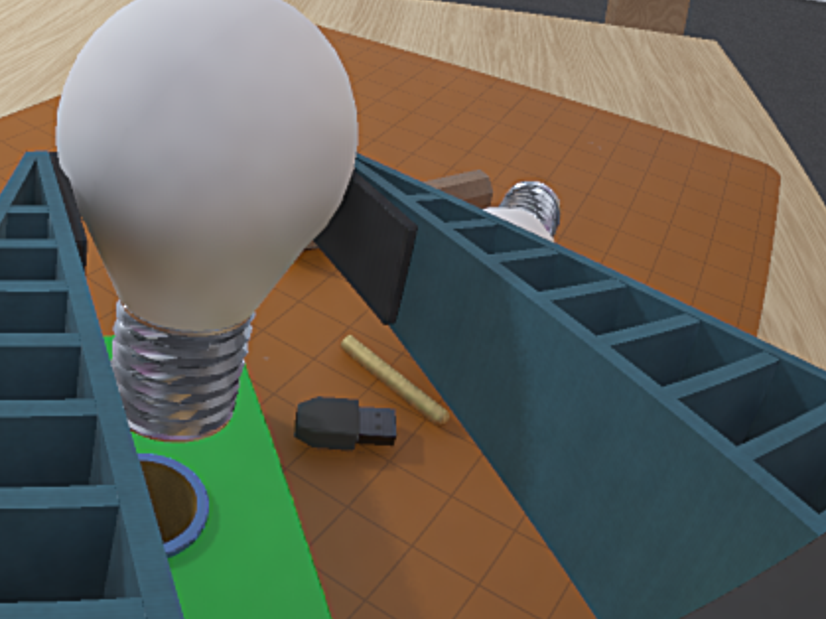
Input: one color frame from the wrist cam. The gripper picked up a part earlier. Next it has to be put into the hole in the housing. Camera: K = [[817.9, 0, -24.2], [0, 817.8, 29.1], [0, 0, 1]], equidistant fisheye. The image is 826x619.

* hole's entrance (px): (139, 502)
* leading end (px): (170, 405)
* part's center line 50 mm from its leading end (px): (202, 171)
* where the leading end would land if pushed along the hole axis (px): (156, 519)
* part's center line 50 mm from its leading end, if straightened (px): (189, 190)
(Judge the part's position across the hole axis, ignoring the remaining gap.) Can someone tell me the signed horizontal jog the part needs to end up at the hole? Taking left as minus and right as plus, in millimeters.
-4.2 mm
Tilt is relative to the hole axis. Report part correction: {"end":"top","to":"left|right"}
{"end":"top","to":"left"}
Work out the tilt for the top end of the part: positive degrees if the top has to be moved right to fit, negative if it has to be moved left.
-3°
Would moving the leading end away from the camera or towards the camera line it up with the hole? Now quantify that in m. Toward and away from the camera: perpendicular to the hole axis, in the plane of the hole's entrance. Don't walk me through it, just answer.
away, 0.0048 m
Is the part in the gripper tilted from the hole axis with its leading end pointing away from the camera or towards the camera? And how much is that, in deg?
towards, 9°
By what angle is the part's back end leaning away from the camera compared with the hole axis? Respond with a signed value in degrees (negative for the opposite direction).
9
